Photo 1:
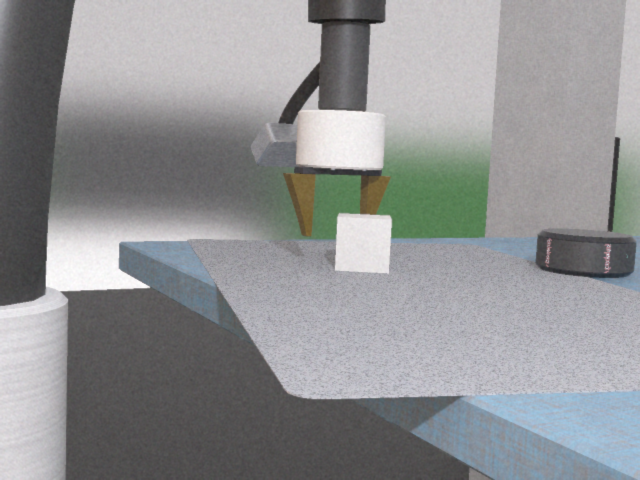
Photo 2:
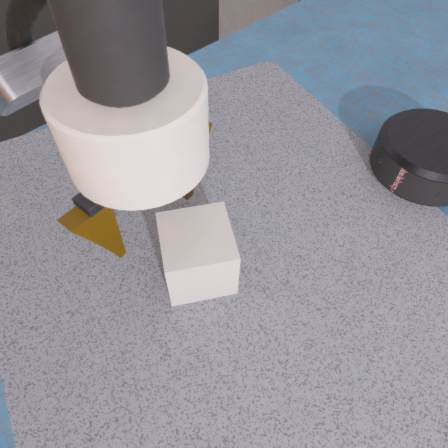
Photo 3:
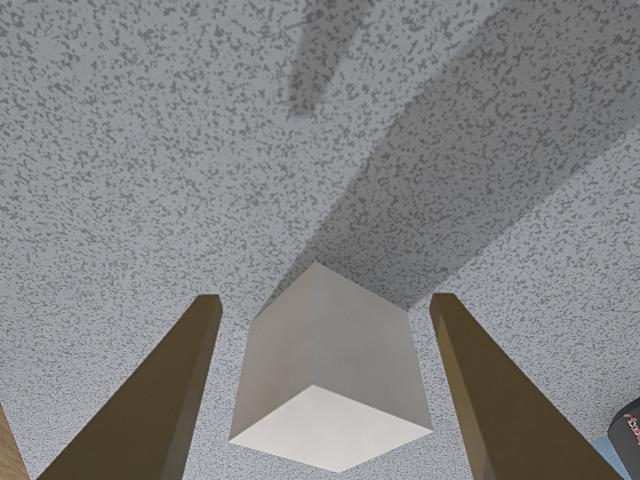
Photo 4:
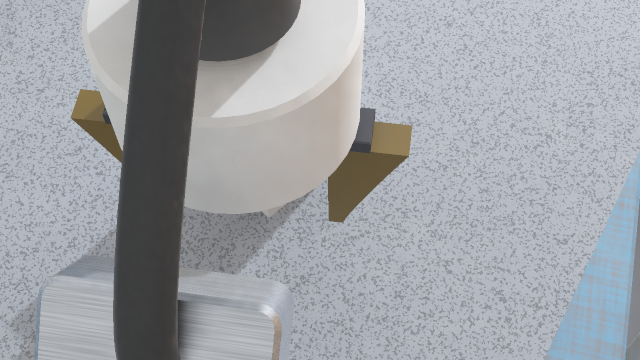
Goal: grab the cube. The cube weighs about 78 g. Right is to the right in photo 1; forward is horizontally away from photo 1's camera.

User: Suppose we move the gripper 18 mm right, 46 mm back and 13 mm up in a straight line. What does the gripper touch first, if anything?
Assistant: The cube
